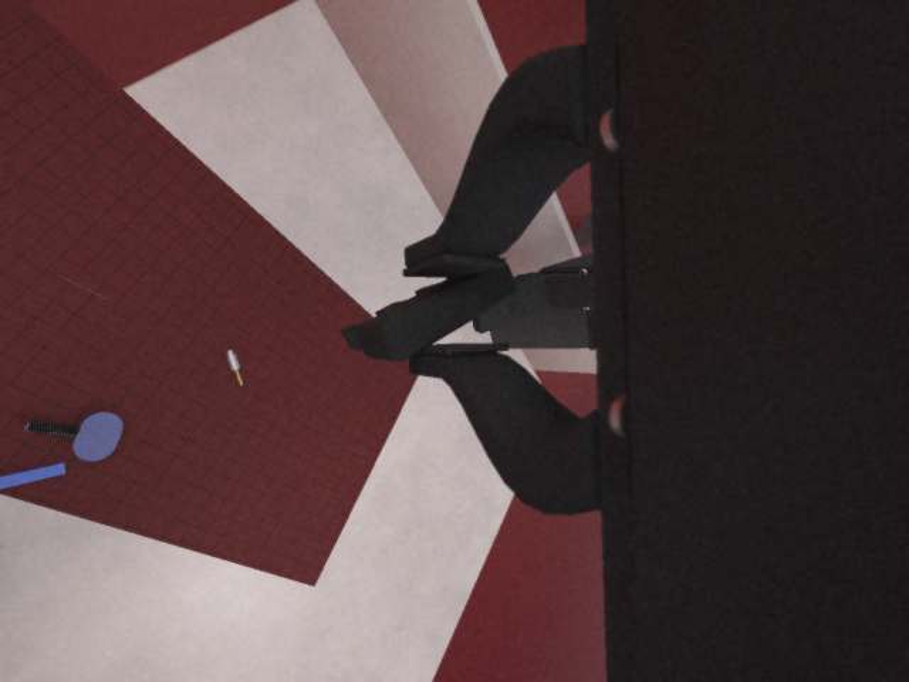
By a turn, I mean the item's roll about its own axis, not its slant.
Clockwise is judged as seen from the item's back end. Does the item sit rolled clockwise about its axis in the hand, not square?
No

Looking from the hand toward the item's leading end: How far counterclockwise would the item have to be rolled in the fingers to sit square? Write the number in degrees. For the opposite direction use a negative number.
-26
